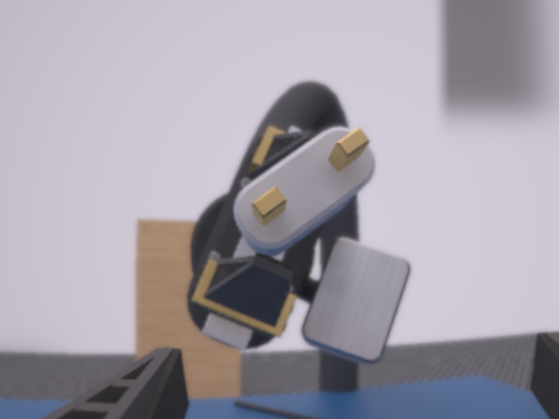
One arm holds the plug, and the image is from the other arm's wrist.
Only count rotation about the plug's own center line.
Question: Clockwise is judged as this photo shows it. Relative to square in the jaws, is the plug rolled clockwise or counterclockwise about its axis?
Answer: clockwise

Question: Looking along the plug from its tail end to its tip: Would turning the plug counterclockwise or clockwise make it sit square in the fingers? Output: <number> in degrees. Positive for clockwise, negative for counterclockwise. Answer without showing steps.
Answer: 31

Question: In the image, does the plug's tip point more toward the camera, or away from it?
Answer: toward

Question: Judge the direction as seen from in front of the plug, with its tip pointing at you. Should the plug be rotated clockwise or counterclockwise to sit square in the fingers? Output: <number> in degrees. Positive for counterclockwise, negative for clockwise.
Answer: 31

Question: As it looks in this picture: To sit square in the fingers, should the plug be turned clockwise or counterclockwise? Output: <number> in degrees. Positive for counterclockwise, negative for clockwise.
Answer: 31
